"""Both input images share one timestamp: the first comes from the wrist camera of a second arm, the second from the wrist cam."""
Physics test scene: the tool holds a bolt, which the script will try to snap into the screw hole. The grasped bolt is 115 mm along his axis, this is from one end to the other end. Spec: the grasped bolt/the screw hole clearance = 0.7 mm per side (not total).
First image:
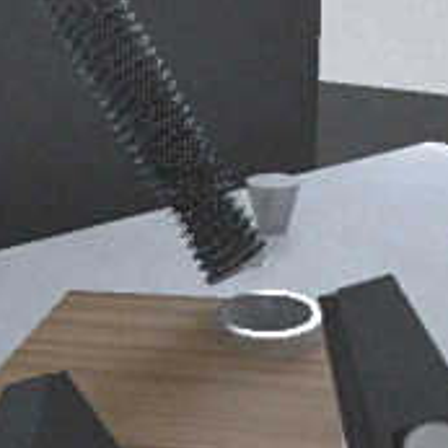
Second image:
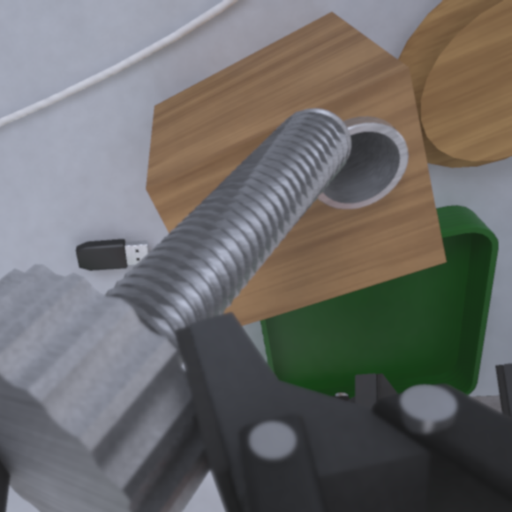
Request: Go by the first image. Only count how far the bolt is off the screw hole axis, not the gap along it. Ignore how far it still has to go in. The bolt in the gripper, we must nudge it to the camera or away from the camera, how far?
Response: To the camera, 16 mm.
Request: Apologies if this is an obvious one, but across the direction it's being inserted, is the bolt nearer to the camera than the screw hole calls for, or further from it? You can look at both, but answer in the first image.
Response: further
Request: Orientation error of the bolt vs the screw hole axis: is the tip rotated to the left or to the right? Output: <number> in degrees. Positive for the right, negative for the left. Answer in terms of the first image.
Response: 30
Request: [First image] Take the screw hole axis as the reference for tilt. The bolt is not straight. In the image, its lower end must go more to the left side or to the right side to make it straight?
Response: left
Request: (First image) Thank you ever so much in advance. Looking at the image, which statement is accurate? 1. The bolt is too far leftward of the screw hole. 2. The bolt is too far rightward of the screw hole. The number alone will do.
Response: 1
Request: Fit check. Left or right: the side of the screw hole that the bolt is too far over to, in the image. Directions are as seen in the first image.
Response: Left
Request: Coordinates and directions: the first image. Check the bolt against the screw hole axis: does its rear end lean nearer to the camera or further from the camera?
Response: further
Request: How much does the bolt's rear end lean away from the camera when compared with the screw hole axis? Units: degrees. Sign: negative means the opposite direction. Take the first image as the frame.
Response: 13
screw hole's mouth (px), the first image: [268, 311]
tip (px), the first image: [239, 267]
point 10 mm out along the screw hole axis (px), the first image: [268, 273]
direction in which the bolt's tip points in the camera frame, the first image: [0.51, 0.85, 0.13]
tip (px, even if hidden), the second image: [314, 143]
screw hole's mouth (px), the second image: [357, 169]
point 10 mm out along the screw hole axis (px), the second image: [368, 184]
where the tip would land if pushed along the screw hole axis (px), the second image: [310, 136]
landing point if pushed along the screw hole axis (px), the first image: [240, 284]
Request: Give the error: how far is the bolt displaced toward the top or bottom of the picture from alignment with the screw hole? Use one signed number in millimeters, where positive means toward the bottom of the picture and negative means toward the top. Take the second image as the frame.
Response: -9 mm
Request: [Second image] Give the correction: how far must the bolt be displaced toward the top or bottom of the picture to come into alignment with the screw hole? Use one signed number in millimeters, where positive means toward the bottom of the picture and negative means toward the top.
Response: +9 mm
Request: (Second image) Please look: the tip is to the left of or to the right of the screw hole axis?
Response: left
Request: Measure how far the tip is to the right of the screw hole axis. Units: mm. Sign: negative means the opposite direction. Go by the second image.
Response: -15
